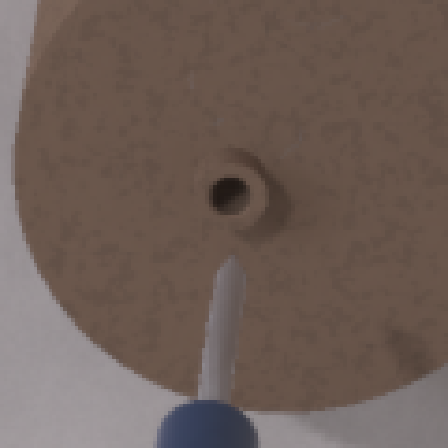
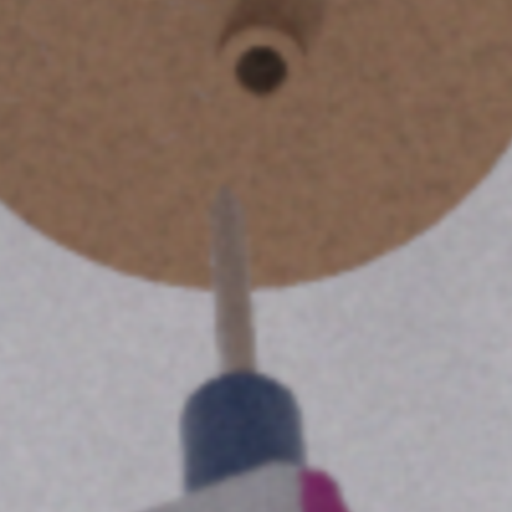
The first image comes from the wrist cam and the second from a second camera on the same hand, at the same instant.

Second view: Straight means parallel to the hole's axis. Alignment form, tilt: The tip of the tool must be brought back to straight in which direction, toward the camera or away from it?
The tip must be brought back 3.3° away from the camera.

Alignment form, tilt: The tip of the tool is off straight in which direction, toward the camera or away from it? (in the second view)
The tip is off straight by 3.3° toward the camera.

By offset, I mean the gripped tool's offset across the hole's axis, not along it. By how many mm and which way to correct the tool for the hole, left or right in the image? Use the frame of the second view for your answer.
2.9 mm right

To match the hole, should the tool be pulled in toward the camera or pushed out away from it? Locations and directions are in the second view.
Pulled in

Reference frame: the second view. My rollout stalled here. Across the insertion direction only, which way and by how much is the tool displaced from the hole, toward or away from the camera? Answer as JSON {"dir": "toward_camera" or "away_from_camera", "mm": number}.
{"dir": "away_from_camera", "mm": 1.3}

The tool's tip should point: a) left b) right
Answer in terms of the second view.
b

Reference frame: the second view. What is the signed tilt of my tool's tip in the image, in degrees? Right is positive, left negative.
-2.9°

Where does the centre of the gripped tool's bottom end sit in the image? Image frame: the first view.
[233, 257]

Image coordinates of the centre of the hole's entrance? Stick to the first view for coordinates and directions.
[230, 197]

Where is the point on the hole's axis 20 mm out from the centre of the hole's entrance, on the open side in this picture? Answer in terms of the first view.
[232, 282]

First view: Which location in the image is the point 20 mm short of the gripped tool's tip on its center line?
[219, 358]

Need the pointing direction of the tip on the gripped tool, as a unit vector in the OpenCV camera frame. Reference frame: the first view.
[0.07, -0.55, 0.83]

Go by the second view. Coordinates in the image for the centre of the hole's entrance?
[261, 70]

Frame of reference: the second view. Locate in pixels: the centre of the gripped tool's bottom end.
[224, 186]

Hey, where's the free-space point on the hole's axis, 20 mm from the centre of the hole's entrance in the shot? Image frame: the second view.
[260, 167]

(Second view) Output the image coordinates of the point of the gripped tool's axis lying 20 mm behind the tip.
[233, 315]

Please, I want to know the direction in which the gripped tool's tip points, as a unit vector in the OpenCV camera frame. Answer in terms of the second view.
[-0.07, -0.61, 0.79]

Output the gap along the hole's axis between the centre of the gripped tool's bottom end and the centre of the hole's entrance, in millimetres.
20.9

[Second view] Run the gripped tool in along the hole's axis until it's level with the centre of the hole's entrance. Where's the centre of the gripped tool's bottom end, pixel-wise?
[228, 82]

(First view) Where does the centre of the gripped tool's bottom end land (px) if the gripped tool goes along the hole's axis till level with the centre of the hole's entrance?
[231, 169]
